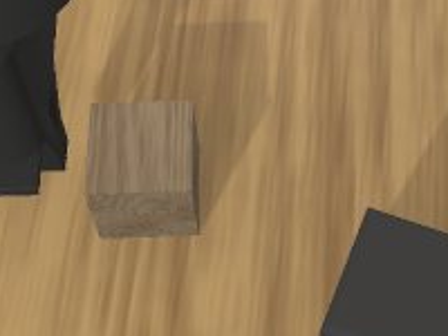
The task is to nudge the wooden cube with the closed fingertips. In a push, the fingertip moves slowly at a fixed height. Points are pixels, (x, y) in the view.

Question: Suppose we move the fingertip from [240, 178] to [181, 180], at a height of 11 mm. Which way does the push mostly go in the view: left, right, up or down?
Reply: left

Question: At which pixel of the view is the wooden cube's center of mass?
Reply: [145, 170]

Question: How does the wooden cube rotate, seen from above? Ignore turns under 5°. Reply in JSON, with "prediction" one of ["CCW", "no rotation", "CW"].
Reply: {"prediction": "no rotation"}
